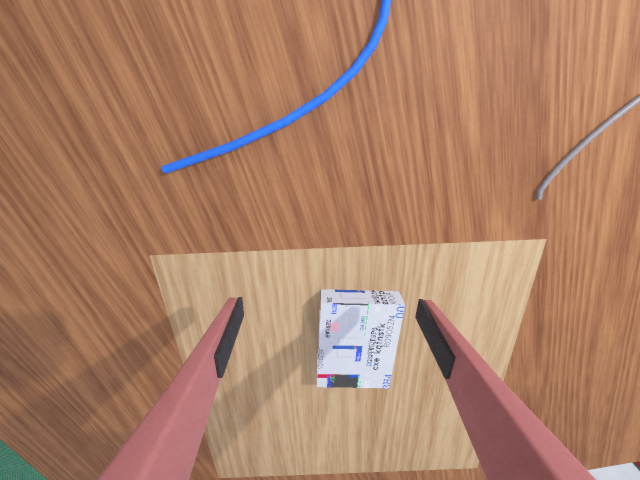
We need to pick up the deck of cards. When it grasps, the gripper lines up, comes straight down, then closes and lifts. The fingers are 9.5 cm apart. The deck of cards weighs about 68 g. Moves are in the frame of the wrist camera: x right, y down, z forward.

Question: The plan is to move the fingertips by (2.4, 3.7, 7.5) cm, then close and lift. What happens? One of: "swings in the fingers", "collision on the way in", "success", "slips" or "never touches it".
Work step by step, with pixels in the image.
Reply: Open fingertips: (298, 330) and (415, 331)
Their height above the table: 0.2 cm
Way in: clear.
The fingers overlap it by 1.4 cm from their tips.
Width at the pads: 5.9 cm
Once gripped, the pads press on it head-on.
Weight: about 68 g
Center of mass: (356, 341), 0.5 cm horizontally from the middle of where it's gripped
The pads can hold that.
Answer: success
